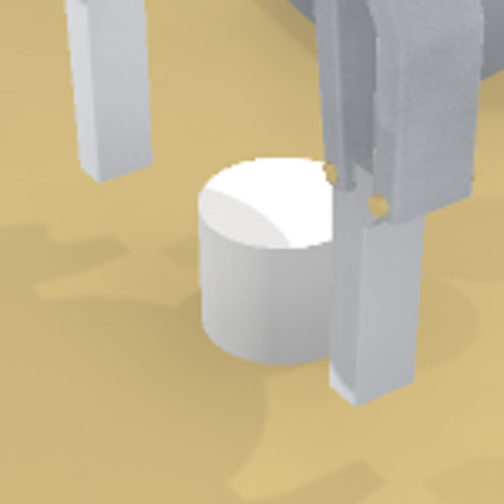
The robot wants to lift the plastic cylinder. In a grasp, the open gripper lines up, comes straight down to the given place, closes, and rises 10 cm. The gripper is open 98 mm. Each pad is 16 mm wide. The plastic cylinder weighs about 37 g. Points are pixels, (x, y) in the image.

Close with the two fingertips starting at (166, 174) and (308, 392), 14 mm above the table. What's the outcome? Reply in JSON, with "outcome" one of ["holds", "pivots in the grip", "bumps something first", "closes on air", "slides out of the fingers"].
{"outcome": "holds"}
